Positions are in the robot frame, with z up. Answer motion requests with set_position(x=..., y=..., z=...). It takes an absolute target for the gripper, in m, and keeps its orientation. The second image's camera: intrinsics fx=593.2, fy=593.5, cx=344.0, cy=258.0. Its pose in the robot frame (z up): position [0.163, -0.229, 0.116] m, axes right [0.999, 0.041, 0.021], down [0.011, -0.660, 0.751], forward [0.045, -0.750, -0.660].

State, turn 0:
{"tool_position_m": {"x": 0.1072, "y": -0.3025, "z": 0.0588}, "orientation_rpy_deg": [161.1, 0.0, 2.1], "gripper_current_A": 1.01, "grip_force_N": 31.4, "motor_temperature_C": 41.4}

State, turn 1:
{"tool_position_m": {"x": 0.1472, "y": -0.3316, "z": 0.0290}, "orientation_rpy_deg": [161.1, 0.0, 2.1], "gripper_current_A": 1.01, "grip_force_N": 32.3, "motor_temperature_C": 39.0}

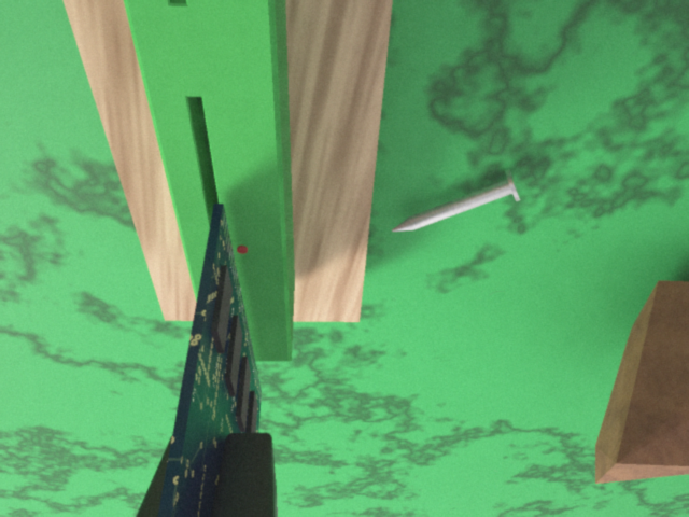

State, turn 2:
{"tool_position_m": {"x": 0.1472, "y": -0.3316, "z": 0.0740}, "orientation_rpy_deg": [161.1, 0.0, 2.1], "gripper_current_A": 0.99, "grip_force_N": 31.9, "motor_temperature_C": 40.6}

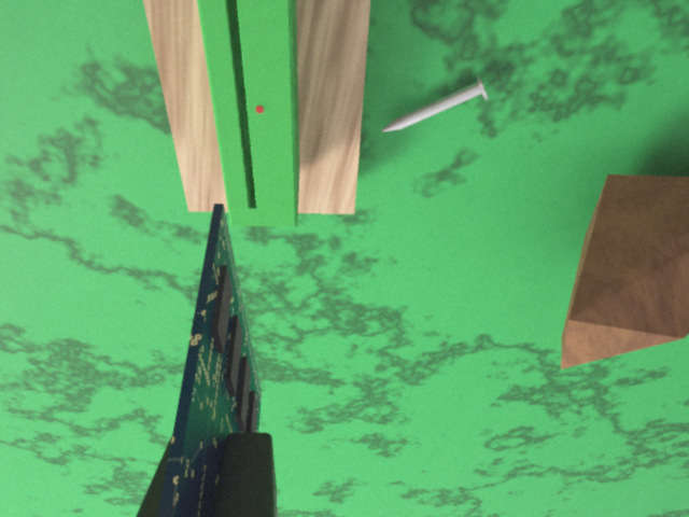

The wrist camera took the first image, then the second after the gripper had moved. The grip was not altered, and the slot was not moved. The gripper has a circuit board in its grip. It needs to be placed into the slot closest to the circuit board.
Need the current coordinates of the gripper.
{"x": 0.1472, "y": -0.3316, "z": 0.0740}

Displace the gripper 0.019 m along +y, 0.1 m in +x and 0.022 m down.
set_position(x=0.2472, y=-0.3126, z=0.0520)

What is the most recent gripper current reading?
0.99 A

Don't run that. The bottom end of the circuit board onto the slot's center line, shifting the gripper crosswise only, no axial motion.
set_position(x=0.1446, y=-0.3120, z=0.0740)
